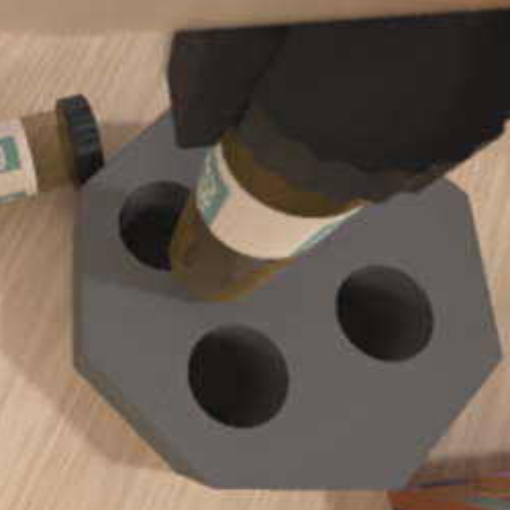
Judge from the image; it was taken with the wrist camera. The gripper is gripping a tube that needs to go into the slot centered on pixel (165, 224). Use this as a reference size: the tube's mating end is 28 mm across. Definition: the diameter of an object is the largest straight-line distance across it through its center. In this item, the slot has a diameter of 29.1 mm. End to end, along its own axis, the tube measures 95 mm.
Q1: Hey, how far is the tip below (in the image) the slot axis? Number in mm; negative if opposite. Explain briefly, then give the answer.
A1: Tip at (218, 255), slot at (165, 224)
Gap along the axis ≈ 8.3 mm
Pushed straight in, it lands at (210, 262)
Its miss has a component of 37.9 px toward the bottom of the picture
Scale that way ≈ 3.16 px/mm
Offset = 37.9 / 3.16 = 12.0 mm
Final answer: 12.0
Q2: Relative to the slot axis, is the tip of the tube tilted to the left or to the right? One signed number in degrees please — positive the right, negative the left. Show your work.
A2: Tip at (218, 255)
50 mm back along its center line: (270, 186)
If it were straight, that would be at (293, 185)
The difference has a component of 23.5 px to the left
At about 4.96 px/mm, that's 23.5 / 4.96 = 4.7 mm
Its top leans asin(4.7 / 50) = 5° that way, so its tip points to the right
Final answer: 5
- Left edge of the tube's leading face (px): (174, 256)
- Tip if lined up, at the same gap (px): (171, 215)
